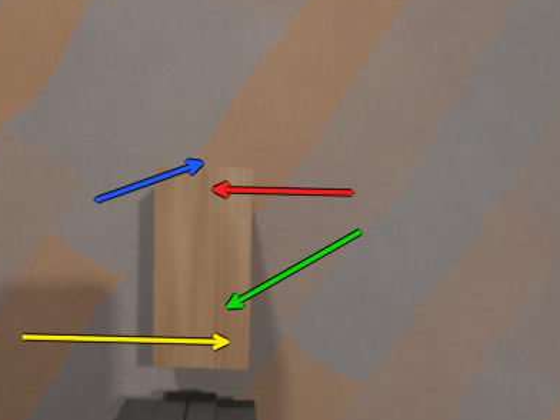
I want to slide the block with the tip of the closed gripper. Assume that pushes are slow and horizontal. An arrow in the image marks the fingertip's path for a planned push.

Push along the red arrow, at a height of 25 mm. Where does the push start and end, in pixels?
From [351, 192] to [215, 189]

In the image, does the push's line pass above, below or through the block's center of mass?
Above it

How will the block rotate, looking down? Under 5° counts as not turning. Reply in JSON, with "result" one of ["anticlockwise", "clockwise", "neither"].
{"result": "anticlockwise"}
